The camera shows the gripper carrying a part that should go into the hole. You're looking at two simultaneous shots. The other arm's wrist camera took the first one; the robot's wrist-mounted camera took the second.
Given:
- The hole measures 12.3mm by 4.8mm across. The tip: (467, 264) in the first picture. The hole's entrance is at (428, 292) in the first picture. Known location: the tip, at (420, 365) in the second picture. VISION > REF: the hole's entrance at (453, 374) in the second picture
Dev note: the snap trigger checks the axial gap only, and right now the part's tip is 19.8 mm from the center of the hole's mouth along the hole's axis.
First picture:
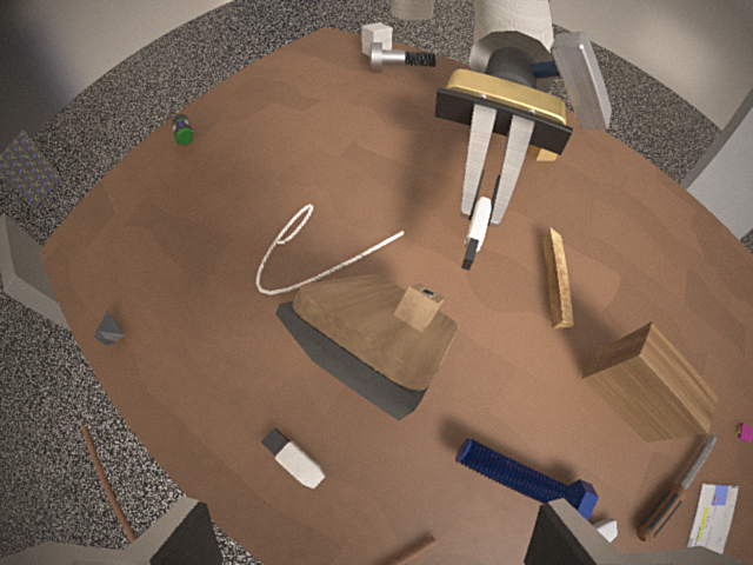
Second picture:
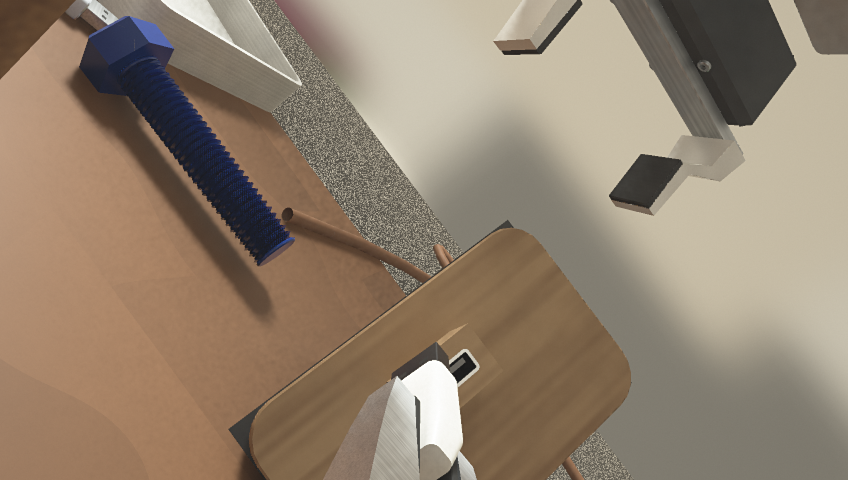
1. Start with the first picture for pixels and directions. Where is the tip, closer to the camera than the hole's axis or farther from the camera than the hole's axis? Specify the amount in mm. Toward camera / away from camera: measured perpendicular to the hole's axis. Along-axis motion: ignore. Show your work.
The first picture: tip at (467, 264), hole at (428, 292)
The second picture: tip at (420, 365), hole at (453, 374)
Let g be the gap along the axis, d the offset away from the first picture's camera, and s the offset to the right in the first picture
s ≈ 9.5 mm
In the first picture it looks 21.2 mm out along the axis: 0.98 g + 0.18 d - 0.01 s = 21.2
In the second picture it looks -6.3 mm out along the axis: 0.32 g - 0.83 d - 0.46 s = -6.3
Solving: g = 19.9 mm, d = 10.0 mm
Answer: farther, 10.0 mm

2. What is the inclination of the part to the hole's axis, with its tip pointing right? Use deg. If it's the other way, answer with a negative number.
11

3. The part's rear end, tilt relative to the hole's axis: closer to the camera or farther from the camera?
farther
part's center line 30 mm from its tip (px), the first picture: (480, 216)
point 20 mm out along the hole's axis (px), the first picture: (449, 255)
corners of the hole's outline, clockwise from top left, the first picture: (421, 290), (426, 288), (434, 293), (430, 296)
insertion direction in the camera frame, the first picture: [-0.46, 0.86, 0.23]
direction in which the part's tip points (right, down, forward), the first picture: [-0.36, 0.88, -0.32]
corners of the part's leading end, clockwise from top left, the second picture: (391, 373), (436, 340), (449, 356), (404, 388)
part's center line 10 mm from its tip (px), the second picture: (419, 386)
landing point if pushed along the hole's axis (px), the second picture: (397, 372)
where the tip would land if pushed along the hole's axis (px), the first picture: (447, 299)

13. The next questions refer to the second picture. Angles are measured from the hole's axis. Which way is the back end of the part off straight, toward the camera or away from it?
Toward the camera, by 24°.

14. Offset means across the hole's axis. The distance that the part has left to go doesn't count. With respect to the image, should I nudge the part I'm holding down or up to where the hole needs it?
down
